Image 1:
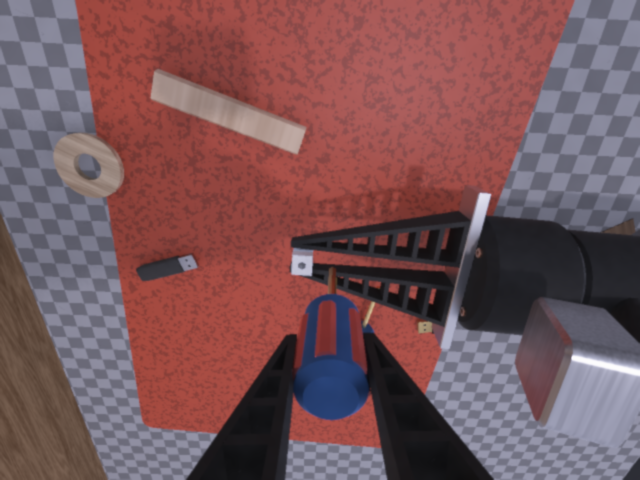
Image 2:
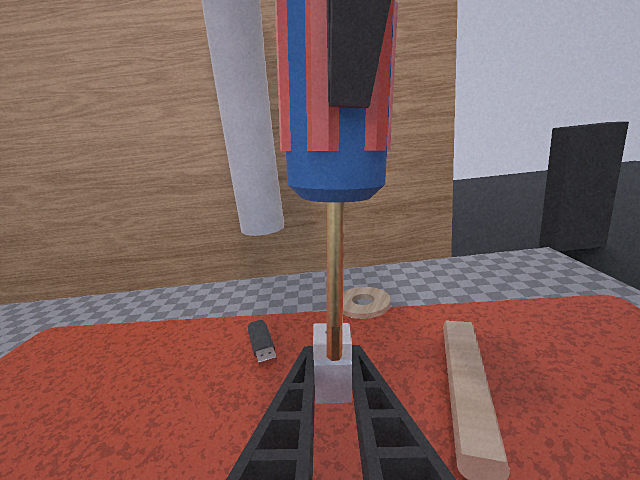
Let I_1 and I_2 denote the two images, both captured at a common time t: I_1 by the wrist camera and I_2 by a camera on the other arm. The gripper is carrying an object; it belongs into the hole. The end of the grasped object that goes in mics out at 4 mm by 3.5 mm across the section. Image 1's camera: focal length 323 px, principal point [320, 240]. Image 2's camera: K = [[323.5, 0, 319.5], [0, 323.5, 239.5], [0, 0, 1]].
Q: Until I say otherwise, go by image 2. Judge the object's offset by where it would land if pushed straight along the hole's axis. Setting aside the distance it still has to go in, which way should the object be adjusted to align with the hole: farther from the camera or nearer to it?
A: Farther

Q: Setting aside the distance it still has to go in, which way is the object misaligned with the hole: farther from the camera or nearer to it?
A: Nearer

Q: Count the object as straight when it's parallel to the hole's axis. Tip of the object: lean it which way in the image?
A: Right

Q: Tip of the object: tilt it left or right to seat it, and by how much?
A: Right by 2°

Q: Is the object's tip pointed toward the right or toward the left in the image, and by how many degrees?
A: Toward the left, 2°

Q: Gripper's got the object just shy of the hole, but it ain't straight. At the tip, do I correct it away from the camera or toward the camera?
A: Away
